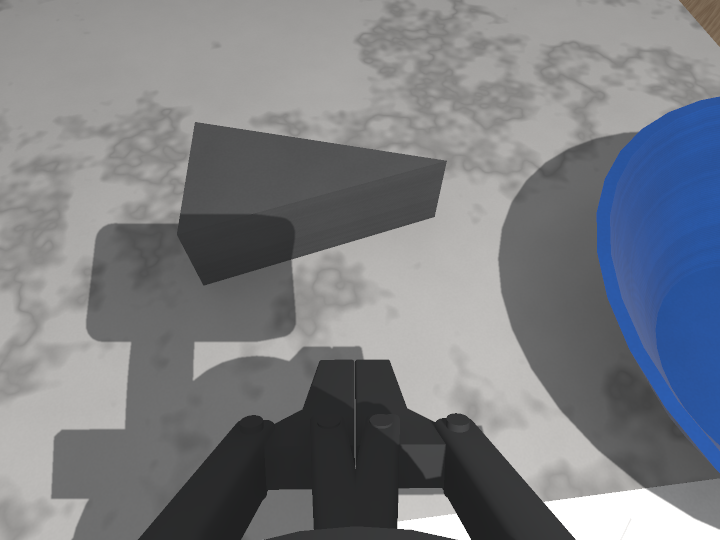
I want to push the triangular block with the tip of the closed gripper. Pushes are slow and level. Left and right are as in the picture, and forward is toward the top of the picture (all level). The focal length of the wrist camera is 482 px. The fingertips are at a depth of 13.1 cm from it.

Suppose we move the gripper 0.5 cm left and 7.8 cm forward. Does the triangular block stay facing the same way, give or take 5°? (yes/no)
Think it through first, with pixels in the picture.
The push goes from (354, 375) to (341, 166).
In the picture, it goes mostly up.
The center of mass is at (280, 199). Projected to the push's height, it's at (276, 179).
The push's line passes right of the center of mass.
Pushing up, right of the center of mass, turns it counterclockwise.
Answer: no
